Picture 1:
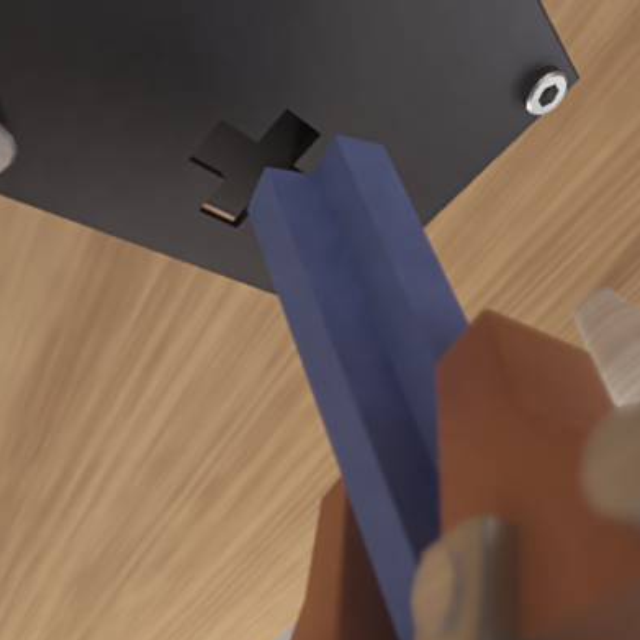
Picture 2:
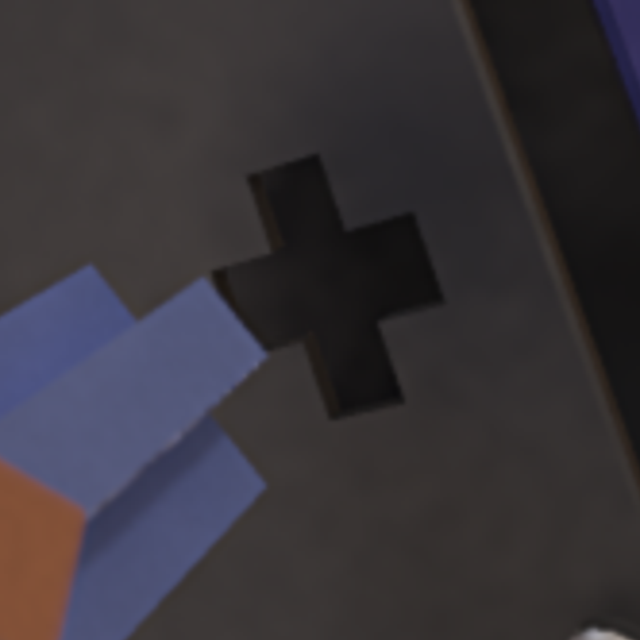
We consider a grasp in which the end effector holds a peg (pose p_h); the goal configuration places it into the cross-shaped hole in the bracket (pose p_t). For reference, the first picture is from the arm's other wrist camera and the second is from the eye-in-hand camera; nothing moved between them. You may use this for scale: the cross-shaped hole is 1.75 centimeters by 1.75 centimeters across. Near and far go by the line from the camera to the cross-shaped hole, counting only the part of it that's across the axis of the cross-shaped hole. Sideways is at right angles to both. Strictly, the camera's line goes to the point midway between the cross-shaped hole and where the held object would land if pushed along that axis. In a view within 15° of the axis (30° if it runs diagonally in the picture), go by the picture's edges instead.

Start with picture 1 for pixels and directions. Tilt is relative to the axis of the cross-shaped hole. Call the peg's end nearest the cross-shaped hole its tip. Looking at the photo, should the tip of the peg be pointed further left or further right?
It should be pointed further left.
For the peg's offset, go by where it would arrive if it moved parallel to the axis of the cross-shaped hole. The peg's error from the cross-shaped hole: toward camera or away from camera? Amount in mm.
Toward camera, 3.5 mm.
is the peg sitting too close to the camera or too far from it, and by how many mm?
too close to the camera, 3.5 mm
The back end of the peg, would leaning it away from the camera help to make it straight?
No
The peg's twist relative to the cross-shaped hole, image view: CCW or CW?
CCW
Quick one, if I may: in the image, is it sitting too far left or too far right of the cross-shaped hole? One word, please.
right
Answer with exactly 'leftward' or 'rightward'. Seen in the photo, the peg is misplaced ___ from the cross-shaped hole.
rightward
